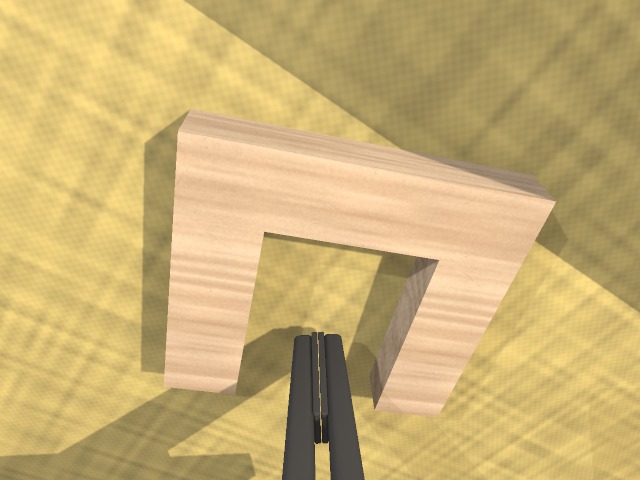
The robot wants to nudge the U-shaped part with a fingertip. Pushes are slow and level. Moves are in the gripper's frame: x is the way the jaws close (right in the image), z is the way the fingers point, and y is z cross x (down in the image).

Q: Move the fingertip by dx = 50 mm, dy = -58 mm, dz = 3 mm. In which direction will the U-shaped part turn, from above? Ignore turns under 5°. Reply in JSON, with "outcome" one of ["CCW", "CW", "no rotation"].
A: {"outcome": "CCW"}

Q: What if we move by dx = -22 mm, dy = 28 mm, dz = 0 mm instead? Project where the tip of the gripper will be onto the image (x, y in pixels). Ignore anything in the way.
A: (256, 403)

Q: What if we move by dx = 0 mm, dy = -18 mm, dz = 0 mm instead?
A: (315, 305)

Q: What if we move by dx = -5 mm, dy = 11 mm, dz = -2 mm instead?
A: (302, 374)
